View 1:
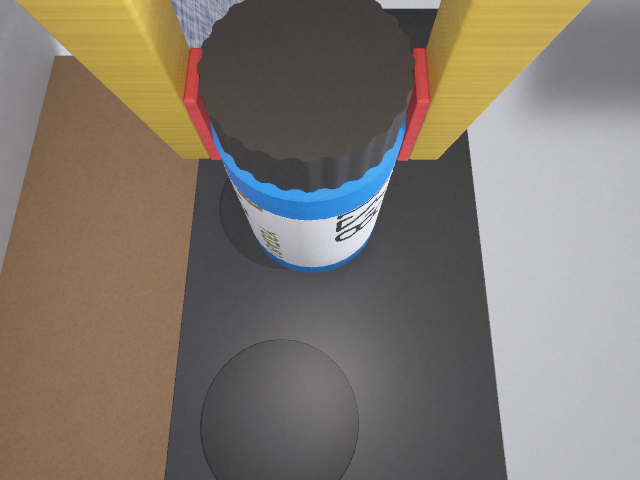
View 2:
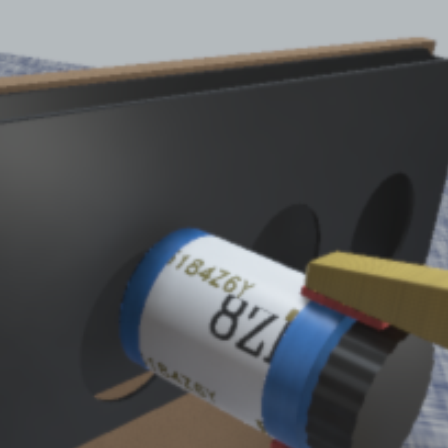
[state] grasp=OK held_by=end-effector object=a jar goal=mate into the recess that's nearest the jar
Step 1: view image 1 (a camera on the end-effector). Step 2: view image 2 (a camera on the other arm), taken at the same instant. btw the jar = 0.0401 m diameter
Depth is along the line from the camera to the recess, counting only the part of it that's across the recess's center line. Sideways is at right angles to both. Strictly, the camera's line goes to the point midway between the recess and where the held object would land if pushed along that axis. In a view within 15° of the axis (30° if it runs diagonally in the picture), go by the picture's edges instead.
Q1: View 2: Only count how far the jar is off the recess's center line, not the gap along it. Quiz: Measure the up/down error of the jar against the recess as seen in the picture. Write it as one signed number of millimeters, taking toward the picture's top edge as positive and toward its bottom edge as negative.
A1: +10 mm
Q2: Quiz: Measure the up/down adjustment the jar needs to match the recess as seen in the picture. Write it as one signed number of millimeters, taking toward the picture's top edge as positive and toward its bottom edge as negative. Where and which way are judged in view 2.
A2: -10 mm
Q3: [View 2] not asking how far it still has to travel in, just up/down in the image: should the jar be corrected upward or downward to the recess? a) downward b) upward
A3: a
